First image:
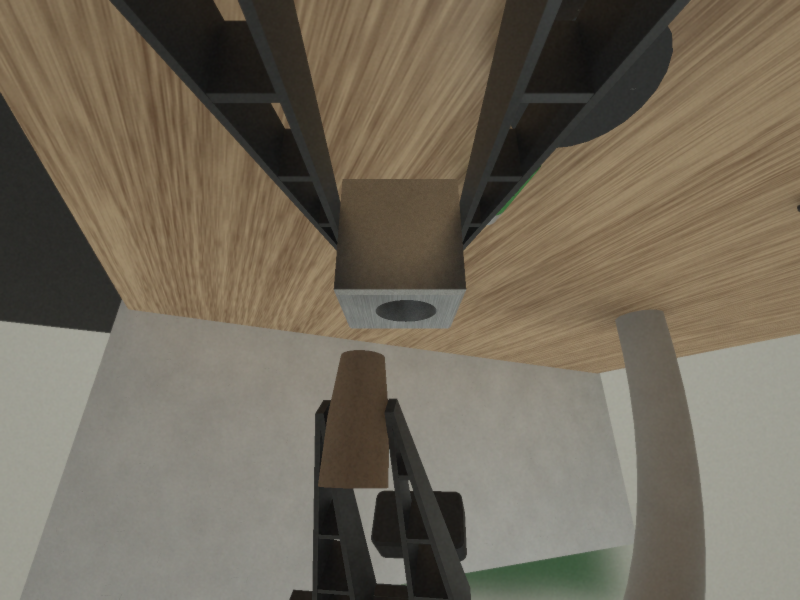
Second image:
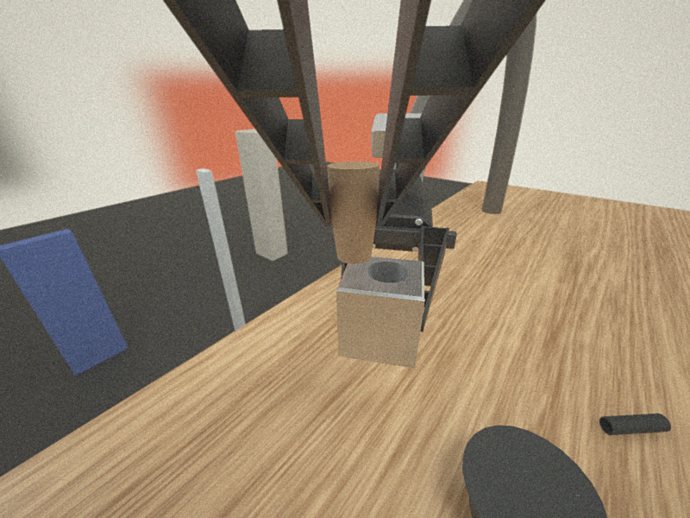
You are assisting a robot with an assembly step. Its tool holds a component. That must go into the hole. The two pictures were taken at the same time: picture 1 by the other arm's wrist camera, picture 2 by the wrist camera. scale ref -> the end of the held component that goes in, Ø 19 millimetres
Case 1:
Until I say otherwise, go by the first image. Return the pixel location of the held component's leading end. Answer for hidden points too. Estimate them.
(362, 356)
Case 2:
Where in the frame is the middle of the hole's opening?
(406, 311)
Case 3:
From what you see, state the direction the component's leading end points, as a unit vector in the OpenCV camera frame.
[0.02, -0.90, 0.44]
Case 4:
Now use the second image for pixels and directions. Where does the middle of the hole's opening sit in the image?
(387, 271)
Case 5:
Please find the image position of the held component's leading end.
(354, 256)
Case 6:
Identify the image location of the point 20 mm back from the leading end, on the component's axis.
(353, 212)
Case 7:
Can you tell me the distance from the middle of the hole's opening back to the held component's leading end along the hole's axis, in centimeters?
1.23 cm
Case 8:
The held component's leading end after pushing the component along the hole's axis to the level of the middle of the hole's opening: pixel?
(354, 280)
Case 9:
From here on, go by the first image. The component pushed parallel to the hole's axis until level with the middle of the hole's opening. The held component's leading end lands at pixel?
(364, 322)
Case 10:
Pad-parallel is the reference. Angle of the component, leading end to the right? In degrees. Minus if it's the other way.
1
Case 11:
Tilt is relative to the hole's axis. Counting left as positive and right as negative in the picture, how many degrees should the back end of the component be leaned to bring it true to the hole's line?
-2°
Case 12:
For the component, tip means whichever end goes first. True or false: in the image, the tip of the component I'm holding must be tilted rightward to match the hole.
False
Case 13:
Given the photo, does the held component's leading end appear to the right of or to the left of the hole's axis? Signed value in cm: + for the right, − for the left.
-1.39
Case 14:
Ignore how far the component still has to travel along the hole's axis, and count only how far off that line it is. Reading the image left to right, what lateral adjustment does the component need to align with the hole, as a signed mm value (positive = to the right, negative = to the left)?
+13.9 mm
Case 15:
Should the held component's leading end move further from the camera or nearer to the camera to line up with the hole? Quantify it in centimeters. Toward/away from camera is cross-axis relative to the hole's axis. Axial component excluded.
nearer, 1.11 cm
